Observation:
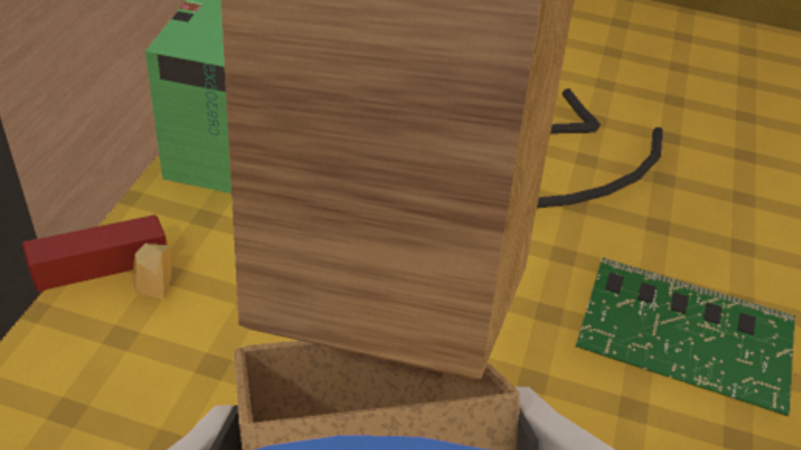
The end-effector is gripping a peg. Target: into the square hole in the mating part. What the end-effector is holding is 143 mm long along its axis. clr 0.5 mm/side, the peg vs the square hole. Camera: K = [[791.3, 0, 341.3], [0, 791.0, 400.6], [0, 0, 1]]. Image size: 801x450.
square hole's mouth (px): (360, 367)
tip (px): (392, 300)
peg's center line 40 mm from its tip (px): (409, 71)
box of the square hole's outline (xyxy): [244, 327, 508, 421]
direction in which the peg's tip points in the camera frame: [-0.03, 0.81, 0.59]
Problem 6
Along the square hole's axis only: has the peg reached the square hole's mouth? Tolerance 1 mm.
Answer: no
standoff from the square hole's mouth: 12 mm
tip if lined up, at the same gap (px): (356, 303)
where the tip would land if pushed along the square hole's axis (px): (395, 364)
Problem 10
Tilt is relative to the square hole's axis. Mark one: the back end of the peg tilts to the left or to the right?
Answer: right
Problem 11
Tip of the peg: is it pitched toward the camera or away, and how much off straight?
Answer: Away, 15°
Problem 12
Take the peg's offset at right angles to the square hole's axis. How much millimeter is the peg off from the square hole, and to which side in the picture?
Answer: 7 mm to the right
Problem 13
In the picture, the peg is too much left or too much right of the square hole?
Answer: Too much right
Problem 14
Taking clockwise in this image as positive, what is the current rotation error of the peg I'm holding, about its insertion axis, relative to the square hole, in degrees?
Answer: +29°
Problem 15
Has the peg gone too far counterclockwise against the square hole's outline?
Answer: No
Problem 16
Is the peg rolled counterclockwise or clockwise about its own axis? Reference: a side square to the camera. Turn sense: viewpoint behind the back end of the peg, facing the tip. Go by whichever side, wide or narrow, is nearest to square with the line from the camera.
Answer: clockwise
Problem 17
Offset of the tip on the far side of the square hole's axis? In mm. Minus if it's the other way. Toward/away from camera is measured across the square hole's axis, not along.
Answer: 1
